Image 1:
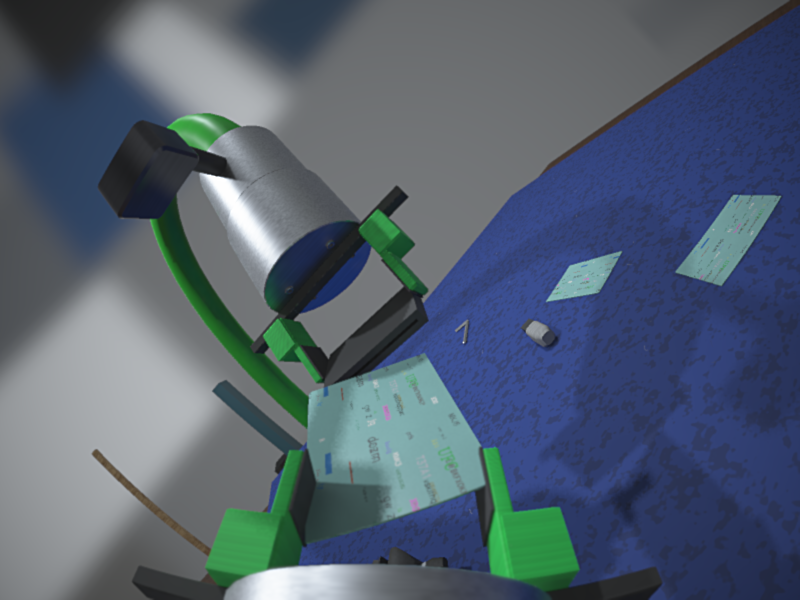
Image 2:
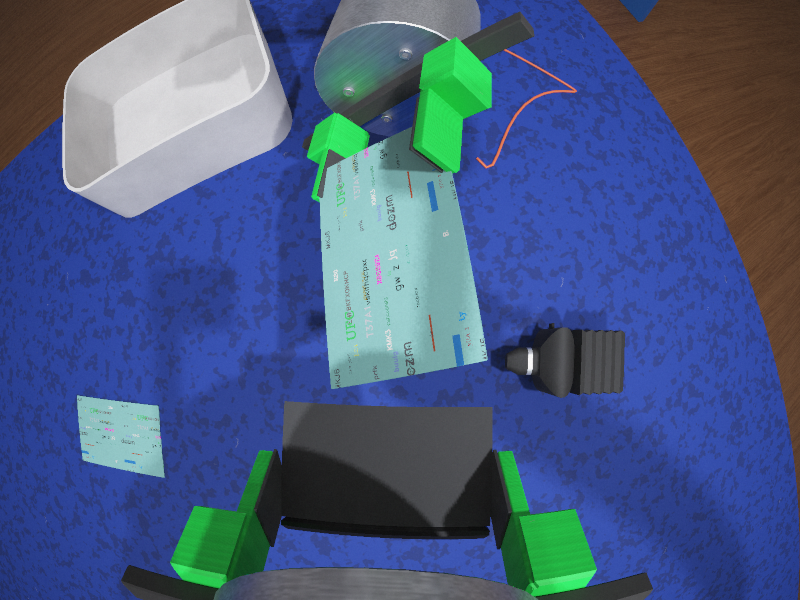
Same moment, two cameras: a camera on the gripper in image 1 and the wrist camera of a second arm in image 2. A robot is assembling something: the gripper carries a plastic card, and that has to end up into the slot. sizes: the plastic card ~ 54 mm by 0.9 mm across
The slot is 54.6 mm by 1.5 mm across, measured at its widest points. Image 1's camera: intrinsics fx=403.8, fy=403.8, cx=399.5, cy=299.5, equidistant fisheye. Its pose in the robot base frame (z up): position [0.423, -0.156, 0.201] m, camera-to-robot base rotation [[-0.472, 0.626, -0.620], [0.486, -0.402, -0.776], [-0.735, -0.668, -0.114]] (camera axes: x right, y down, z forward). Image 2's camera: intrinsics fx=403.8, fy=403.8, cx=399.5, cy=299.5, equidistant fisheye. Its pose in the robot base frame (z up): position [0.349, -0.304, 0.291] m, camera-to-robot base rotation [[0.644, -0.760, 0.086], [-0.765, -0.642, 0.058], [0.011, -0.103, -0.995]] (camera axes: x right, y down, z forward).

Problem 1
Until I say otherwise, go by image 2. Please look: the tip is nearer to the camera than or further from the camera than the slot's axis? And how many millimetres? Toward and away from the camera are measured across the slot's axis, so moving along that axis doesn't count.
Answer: 0 mm

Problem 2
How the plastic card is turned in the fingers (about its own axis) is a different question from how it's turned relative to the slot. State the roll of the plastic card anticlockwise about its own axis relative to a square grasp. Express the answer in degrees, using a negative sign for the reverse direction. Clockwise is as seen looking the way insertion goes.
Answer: 15

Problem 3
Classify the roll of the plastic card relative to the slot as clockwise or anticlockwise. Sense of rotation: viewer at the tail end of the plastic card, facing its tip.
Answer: Clockwise

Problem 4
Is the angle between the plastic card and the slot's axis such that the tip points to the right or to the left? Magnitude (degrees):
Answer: 8 degrees right

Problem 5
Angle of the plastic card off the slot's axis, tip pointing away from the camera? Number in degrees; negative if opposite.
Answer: -1

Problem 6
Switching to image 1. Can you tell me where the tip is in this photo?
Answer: (366, 374)

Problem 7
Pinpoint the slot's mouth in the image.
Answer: (373, 358)

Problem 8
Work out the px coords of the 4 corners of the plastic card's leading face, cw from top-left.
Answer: (312, 391), (421, 353), (422, 355), (312, 393)

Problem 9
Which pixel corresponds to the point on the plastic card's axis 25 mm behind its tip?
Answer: (373, 402)

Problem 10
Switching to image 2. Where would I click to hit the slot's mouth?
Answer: (387, 406)

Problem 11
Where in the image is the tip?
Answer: (401, 377)

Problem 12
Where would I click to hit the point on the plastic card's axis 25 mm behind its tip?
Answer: (392, 297)

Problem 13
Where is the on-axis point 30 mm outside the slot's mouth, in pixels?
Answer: (390, 308)

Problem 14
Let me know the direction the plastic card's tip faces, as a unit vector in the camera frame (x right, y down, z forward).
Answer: [0.12, 0.95, -0.30]

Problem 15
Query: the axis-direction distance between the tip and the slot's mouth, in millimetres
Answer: 9

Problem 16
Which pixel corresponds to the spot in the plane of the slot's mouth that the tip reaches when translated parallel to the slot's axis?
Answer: (400, 406)

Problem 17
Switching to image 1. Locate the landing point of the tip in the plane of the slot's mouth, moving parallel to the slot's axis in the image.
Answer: (367, 364)
